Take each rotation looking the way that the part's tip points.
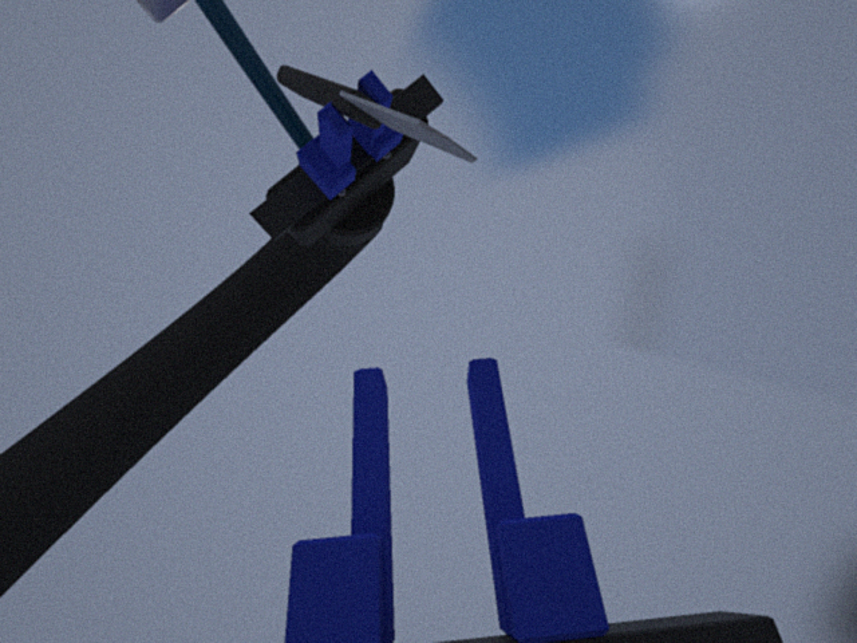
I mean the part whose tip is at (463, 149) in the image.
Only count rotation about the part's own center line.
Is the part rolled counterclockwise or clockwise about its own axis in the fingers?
clockwise

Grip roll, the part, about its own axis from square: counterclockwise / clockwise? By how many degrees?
clockwise, 28.9 degrees
